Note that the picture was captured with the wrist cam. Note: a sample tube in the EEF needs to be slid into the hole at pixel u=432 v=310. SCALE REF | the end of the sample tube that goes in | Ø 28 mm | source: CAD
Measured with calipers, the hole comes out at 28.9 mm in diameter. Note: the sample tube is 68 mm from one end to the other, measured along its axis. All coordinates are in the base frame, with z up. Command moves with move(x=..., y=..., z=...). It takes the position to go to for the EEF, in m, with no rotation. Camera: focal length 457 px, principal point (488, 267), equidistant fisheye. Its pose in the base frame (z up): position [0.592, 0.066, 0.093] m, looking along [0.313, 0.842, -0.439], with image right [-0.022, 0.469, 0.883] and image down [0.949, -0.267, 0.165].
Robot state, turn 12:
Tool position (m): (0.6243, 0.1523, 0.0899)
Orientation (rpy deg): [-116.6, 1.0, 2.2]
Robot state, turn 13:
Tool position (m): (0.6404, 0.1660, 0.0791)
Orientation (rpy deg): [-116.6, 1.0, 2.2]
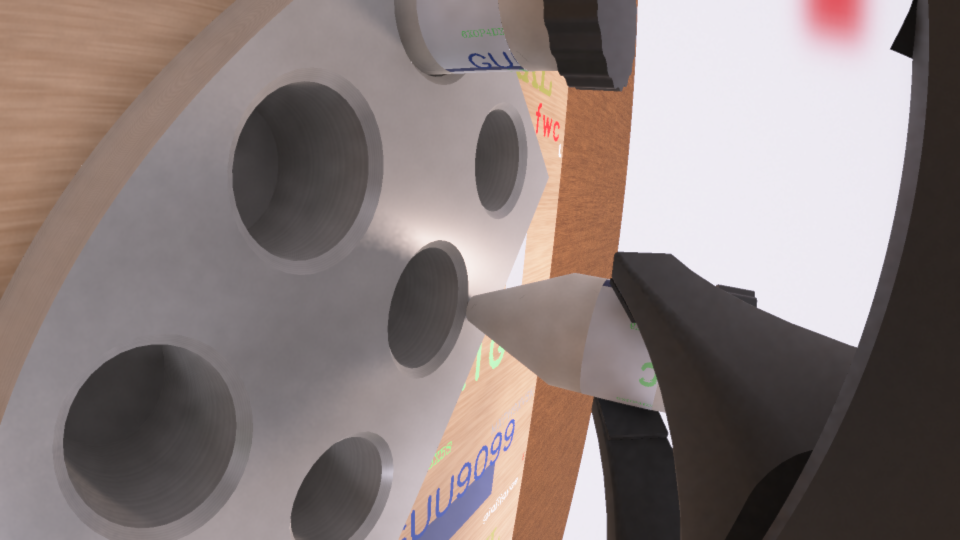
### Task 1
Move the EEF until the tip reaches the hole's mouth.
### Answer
move(x=0.6352, y=0.1497, z=0.0778)
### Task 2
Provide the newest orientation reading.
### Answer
[-116.6, 1.0, 2.2]
